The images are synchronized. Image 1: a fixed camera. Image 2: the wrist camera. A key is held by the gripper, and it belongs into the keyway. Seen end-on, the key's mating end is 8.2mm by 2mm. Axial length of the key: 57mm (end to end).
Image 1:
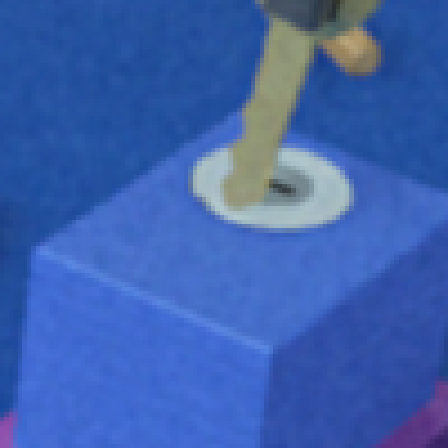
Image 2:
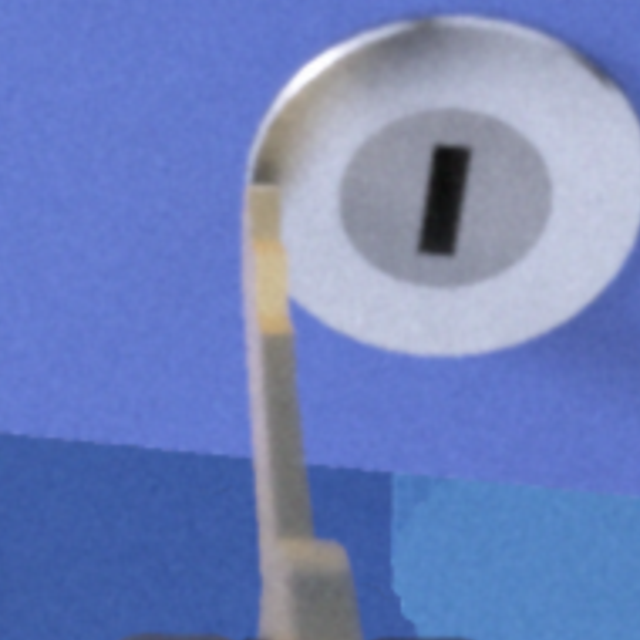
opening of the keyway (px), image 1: (271, 184)
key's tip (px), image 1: (233, 206)
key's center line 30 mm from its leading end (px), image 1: (288, 48)
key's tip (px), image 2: (259, 199)
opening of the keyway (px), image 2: (444, 201)
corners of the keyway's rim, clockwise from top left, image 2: (433, 142), (473, 146), (454, 257), (416, 253)
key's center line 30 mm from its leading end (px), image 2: (286, 544)
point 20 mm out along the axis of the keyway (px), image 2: (449, 384)
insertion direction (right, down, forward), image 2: [0.14, -0.61, 0.78]
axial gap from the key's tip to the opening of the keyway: 1.3 mm
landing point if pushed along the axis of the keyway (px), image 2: (260, 189)
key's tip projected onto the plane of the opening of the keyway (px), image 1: (232, 213)
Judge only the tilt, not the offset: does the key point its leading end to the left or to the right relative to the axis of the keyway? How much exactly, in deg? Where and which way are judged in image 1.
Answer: left, 10 degrees
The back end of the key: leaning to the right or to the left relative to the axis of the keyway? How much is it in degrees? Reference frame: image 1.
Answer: right, 10 degrees
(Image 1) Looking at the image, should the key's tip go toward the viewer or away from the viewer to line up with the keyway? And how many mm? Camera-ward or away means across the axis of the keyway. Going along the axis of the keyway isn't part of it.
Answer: away, 11.0 mm
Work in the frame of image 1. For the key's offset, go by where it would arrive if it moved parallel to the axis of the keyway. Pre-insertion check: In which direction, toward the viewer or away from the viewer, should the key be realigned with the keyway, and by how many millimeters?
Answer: Away from the viewer, 11.0 mm
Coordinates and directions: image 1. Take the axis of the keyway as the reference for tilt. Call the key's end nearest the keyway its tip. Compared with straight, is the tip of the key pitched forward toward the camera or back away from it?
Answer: The tip is pitched forward toward the camera.
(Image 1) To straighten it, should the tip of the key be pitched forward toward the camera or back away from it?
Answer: The tip should be pitched back away from the camera.
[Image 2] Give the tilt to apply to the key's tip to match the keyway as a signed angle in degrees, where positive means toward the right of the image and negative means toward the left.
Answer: +7°
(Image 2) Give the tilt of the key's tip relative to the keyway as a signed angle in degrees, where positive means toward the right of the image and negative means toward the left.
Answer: -7°
